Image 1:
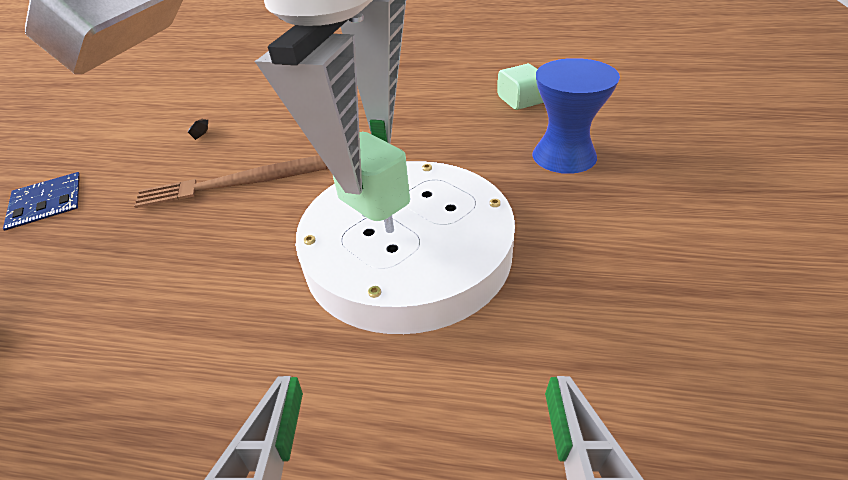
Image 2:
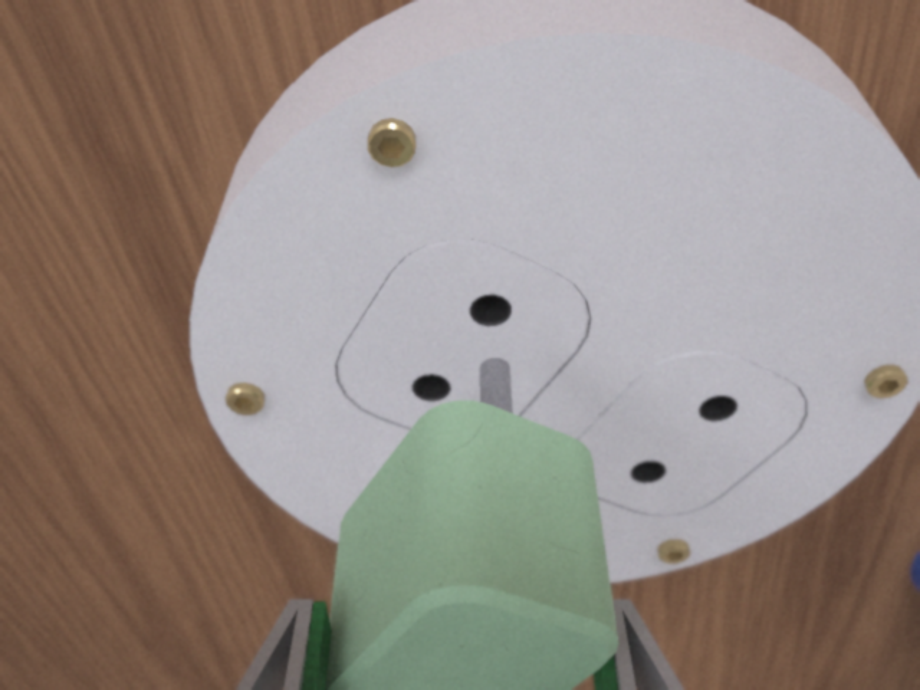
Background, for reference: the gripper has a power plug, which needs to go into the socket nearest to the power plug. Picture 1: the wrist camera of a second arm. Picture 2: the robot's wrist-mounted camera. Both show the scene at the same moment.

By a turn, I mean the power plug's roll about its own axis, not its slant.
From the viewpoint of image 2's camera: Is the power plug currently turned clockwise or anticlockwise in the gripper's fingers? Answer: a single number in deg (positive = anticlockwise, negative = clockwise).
-29
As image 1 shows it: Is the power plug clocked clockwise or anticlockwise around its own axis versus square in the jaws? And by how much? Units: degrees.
clockwise, 29°
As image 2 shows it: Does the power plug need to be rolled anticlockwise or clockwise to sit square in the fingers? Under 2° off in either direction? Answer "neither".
anticlockwise
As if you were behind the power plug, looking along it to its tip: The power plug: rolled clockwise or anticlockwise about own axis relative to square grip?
clockwise
